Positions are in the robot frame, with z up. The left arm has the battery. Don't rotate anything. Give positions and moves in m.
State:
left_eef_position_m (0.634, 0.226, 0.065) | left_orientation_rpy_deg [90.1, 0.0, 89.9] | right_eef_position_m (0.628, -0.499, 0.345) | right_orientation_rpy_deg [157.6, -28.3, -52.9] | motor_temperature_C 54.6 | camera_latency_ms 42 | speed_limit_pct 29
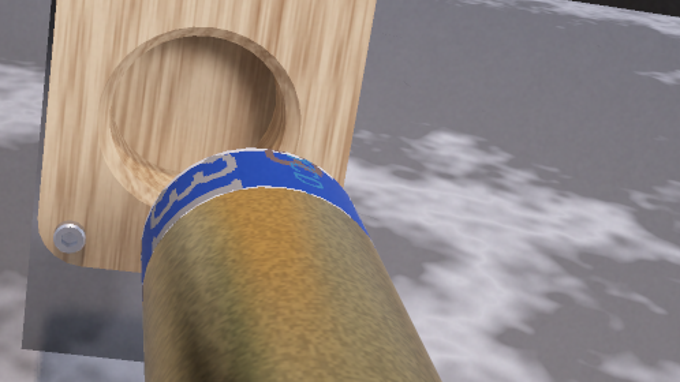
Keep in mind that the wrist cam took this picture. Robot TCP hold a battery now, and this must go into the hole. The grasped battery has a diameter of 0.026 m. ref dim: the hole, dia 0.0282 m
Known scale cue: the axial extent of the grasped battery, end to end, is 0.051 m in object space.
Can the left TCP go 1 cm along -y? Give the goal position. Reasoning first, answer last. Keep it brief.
Now at (0.634, 0.226, 0.065)
Move by (0.000, -0.010, 0.000)
x: 0.634 + 0.000 = 0.634
y: 0.226 - 0.010 = 0.216
z: 0.065 + 0.000 = 0.065
Answer: (0.634, 0.216, 0.065)
